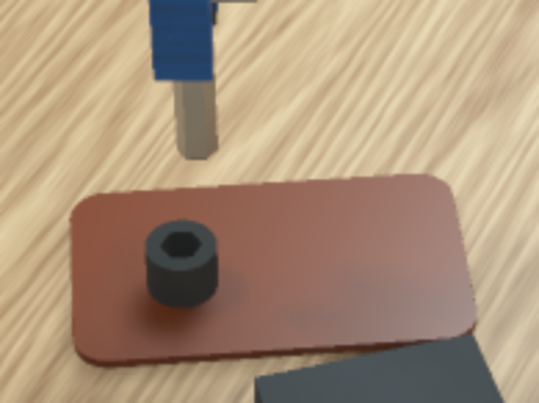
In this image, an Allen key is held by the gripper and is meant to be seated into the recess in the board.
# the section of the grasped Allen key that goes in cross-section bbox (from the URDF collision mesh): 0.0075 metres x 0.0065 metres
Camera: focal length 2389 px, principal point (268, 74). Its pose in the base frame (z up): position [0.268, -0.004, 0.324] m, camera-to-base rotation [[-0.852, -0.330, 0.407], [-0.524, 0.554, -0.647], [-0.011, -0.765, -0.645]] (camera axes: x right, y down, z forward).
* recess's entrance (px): (180, 244)
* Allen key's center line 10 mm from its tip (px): (195, 104)
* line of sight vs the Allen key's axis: 59 degrees
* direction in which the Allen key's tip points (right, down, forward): [0.03, 0.87, 0.49]
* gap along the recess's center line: 25 mm
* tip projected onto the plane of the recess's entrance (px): (201, 249)
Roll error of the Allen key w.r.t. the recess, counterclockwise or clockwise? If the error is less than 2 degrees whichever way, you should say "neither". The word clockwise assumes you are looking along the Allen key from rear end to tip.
clockwise
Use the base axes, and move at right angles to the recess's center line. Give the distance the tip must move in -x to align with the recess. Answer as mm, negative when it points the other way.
-4
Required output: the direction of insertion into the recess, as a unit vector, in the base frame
[0.00, 0.00, -1.00]
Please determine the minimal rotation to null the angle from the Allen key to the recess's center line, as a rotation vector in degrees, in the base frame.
[-9, -6, 0]
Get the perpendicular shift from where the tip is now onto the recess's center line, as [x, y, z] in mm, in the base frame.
[4.0, 0.9, 0.0]
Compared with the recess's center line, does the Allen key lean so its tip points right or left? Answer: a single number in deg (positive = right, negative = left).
0
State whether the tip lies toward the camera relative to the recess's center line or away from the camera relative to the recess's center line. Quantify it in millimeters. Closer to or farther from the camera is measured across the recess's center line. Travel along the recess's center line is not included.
toward, 2 mm
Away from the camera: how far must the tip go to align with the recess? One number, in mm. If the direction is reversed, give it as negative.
2
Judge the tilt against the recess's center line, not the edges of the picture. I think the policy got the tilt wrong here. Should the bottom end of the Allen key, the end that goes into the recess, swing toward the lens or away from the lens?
away
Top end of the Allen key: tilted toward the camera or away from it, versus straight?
Away
